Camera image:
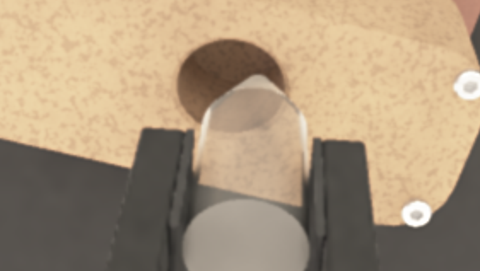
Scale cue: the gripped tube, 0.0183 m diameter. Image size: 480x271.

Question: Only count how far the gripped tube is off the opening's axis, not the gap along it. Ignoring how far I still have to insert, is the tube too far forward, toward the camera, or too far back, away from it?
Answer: It's too far forward.
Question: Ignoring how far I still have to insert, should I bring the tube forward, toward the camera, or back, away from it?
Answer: I should bring it back.
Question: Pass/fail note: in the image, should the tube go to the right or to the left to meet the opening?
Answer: To the left
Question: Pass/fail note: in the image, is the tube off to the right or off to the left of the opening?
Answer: Off to the right
